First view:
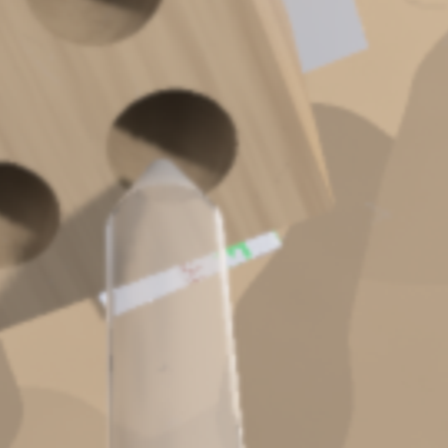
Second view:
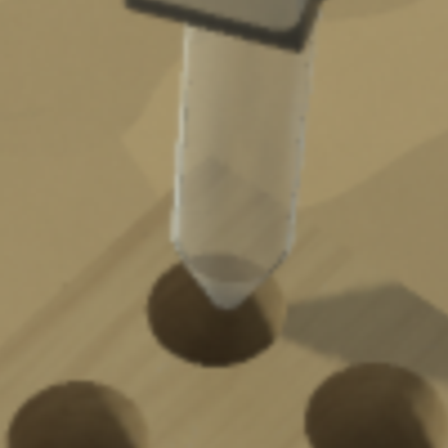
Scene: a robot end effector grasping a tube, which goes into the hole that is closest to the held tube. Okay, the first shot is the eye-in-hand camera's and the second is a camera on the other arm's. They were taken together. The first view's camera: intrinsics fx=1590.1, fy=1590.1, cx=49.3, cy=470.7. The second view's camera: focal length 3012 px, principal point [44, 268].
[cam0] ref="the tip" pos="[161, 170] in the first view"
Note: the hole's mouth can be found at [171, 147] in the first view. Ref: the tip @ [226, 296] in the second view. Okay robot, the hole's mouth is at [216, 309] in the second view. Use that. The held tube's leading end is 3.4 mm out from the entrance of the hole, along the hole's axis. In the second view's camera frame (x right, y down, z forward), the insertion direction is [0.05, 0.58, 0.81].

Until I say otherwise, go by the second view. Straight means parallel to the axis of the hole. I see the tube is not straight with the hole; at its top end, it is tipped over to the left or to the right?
It is tipped to the right.
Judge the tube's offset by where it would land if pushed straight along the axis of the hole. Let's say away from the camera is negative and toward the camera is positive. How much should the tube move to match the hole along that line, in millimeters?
-0.9 mm
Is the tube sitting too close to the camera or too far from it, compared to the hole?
Too close
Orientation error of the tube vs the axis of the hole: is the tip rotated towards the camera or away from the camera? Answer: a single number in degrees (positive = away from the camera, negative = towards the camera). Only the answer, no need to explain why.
0
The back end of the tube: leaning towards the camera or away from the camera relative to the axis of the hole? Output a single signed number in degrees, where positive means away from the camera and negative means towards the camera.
0
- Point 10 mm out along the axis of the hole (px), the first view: [177, 202]
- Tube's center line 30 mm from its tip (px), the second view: [245, 96]
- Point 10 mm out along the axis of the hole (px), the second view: [215, 248]
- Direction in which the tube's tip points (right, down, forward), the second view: [0.00, 0.59, 0.81]
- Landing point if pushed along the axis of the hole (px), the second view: [226, 316]
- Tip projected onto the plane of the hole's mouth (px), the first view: [159, 152]
